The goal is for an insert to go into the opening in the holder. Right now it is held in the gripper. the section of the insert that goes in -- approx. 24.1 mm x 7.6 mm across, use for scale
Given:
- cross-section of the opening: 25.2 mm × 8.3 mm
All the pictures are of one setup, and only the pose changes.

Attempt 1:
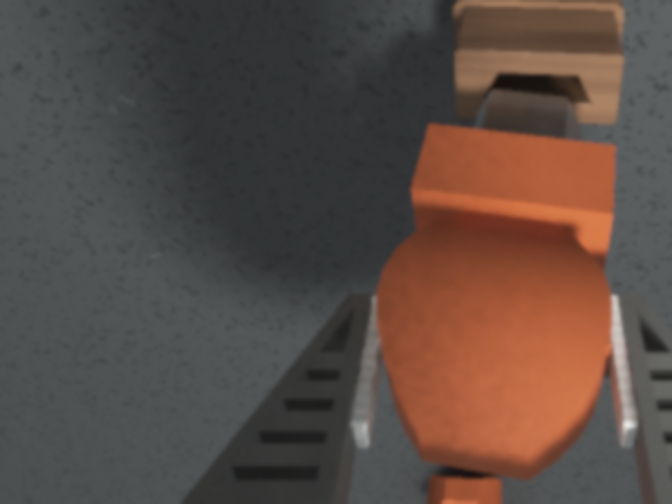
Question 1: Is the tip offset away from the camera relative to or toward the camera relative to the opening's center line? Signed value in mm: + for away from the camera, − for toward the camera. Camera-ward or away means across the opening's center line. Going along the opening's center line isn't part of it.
1.7
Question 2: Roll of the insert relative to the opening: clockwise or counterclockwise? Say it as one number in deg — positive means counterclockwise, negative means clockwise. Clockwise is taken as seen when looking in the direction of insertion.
0
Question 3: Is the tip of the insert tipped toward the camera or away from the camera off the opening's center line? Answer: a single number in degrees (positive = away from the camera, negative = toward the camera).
-5
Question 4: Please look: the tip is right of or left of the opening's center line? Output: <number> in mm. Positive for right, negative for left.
-1.8
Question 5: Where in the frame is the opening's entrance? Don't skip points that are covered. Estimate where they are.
[537, 89]

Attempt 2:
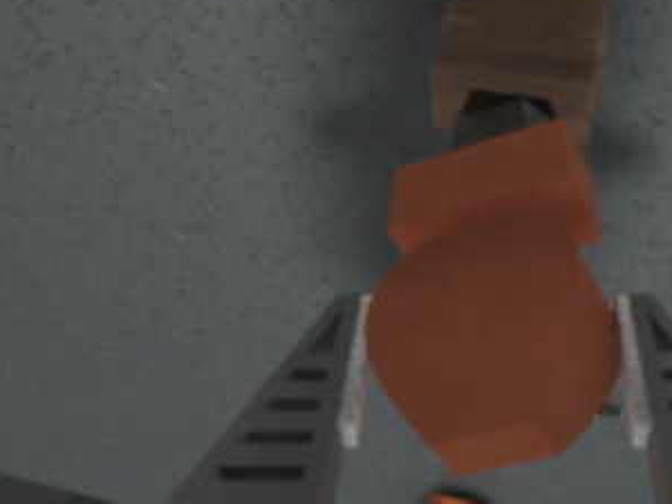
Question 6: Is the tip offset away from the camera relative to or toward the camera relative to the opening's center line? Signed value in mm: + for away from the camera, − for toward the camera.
1.6
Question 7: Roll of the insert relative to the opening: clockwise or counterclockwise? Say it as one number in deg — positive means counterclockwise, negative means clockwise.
22
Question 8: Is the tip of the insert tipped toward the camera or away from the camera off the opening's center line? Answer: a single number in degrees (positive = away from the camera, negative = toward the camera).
3
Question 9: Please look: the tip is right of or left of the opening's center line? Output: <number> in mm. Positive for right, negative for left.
-2.7
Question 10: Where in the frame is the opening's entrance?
[509, 108]

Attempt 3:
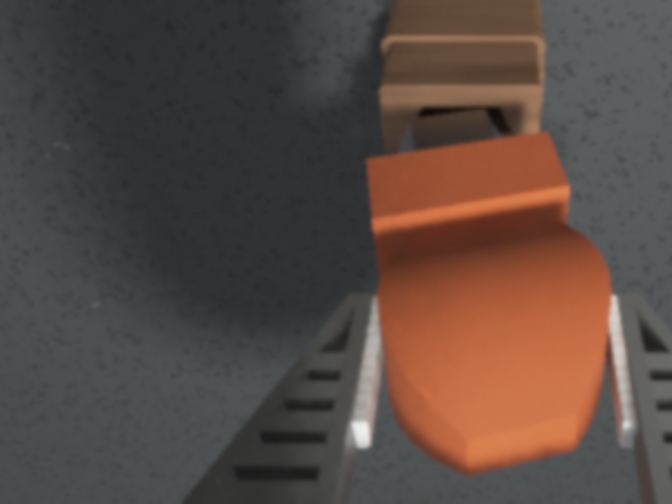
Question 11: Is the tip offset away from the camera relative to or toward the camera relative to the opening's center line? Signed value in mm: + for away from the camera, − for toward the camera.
-1.8
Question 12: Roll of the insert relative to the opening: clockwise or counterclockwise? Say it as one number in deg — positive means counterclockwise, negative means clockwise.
0
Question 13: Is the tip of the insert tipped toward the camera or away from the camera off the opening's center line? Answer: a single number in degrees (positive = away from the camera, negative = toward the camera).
2
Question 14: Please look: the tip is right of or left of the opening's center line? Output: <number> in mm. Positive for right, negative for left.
-2.9
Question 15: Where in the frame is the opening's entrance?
[460, 121]

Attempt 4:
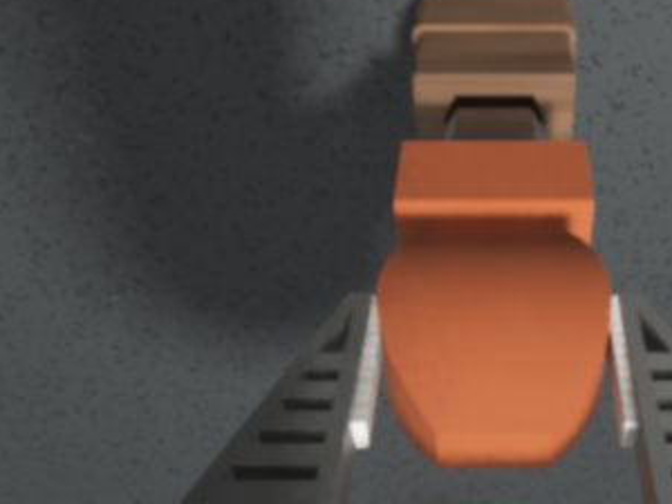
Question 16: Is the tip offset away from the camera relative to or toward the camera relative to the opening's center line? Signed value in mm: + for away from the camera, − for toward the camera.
0.0
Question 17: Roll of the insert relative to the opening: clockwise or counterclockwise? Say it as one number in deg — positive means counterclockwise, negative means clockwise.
0
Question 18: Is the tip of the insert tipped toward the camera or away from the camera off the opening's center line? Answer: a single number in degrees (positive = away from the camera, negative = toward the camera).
0
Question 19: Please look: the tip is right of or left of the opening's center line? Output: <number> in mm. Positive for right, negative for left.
0.0
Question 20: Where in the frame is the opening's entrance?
[494, 109]

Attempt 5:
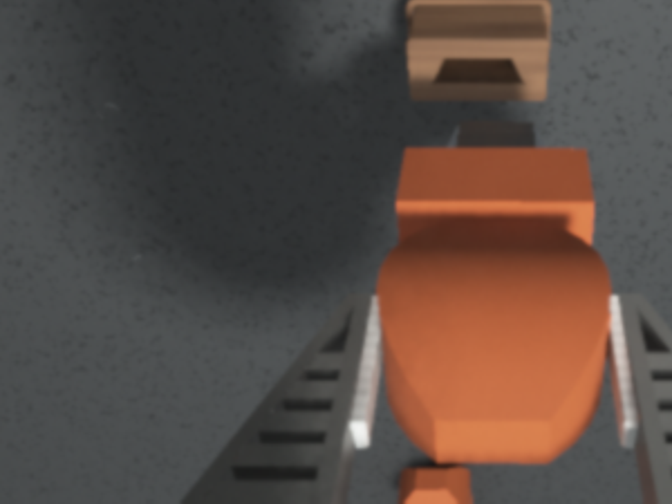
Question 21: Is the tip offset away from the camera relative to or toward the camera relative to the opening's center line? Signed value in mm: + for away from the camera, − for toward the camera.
-2.4
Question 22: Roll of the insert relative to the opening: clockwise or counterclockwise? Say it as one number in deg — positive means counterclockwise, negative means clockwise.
0
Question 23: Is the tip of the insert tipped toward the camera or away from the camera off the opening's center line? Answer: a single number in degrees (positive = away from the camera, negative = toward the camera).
5
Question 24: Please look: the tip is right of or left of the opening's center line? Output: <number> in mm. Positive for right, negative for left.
5.0
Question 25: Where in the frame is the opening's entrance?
[477, 71]
